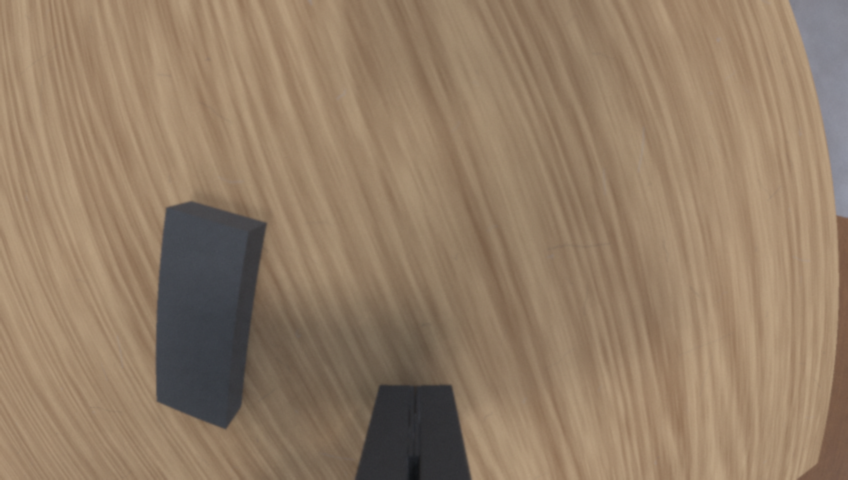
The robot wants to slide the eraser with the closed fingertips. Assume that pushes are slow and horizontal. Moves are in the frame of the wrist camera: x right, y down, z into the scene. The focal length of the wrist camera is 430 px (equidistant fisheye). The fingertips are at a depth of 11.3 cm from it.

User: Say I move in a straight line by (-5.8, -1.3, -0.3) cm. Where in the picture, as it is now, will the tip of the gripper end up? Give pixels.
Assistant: (214, 366)

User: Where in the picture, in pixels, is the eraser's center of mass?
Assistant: (203, 319)

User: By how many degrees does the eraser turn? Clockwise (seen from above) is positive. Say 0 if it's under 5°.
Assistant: 32

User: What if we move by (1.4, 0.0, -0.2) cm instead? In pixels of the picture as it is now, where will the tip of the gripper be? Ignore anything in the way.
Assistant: (467, 419)

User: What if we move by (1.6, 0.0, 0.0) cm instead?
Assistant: (473, 416)
